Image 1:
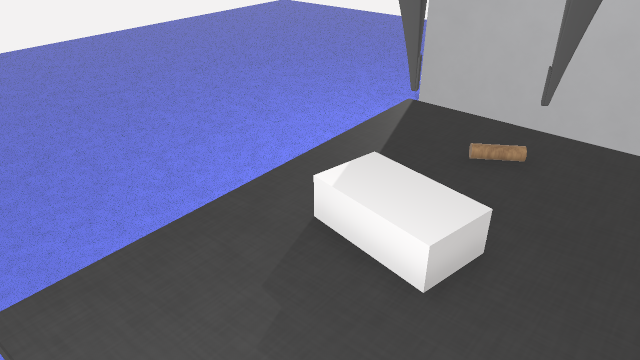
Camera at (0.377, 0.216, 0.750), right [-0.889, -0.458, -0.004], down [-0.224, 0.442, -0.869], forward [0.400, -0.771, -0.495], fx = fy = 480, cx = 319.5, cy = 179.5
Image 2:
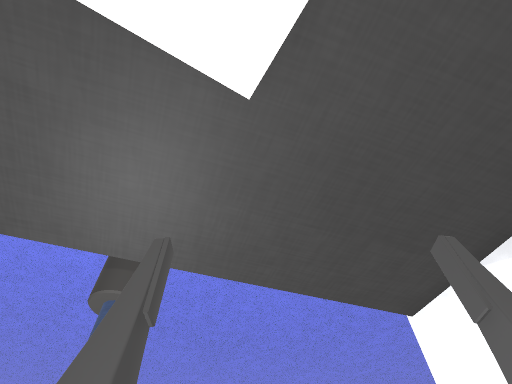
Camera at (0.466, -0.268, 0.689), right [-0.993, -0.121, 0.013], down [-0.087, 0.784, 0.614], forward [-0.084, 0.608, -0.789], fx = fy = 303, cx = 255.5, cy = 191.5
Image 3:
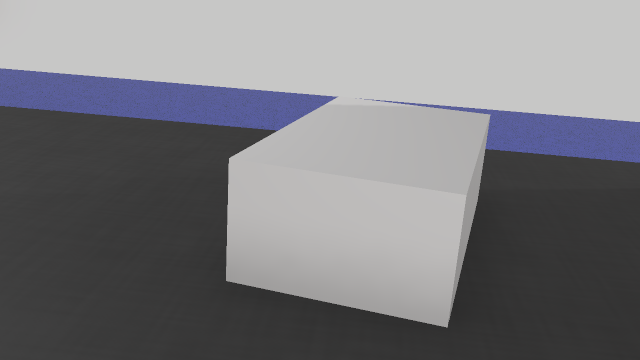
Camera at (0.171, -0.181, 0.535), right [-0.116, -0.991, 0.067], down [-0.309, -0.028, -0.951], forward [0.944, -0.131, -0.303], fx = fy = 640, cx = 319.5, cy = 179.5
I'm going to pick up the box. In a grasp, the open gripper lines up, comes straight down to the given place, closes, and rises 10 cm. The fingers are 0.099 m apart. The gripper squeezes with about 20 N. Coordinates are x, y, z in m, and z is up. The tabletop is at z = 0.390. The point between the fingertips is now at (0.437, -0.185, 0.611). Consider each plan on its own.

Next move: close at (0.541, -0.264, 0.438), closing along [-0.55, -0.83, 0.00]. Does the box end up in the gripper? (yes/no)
no

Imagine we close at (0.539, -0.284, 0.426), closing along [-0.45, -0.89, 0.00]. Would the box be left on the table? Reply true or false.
true

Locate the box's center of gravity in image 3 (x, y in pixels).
(380, 183)
